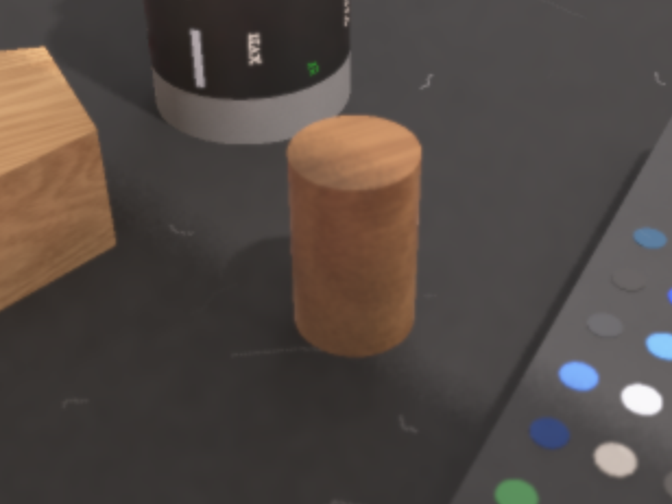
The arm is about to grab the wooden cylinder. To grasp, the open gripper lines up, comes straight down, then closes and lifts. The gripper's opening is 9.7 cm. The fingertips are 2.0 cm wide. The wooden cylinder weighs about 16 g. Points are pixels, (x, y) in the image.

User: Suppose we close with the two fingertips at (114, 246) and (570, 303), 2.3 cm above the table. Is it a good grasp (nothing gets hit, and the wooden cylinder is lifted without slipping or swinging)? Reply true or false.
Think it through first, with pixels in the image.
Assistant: Way in: clear.
The fingers overlap it by 2.3 cm from their tips.
Width at the pads: 2.6 cm
Once gripped, the pads press on it about 15° from head-on.
Weight: about 16 g
Center of mass: (354, 236), 0.9 cm horizontally from the middle of where it's gripped
The pads can hold that.
Answer: true
